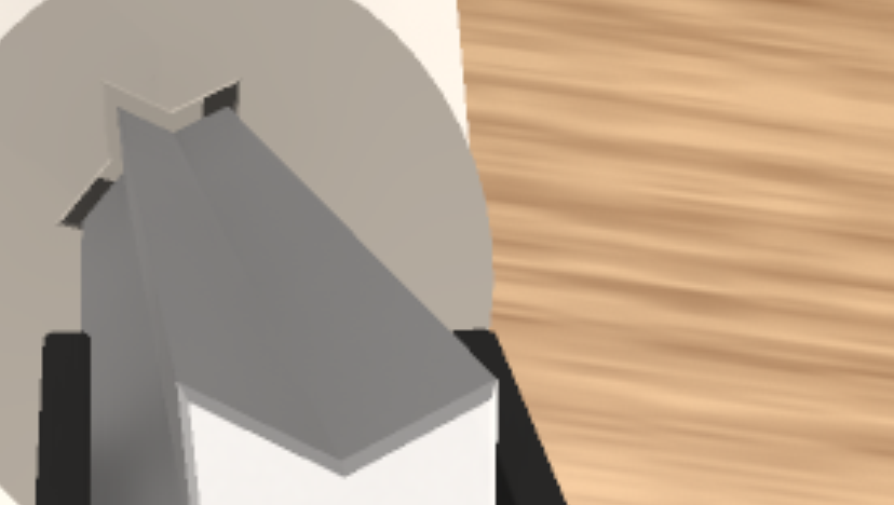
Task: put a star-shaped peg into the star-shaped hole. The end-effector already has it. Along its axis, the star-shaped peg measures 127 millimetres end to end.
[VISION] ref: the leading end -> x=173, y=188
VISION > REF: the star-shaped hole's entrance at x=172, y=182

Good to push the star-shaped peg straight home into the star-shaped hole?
Yes. It's lined up and straight, so guide it straight in.
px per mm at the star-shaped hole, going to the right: 5.0

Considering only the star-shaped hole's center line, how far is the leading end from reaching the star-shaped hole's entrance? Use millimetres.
Unclear from nearly end-on: probably 3 to 25 mm. A side view would settle it.
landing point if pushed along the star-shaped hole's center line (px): x=170, y=181
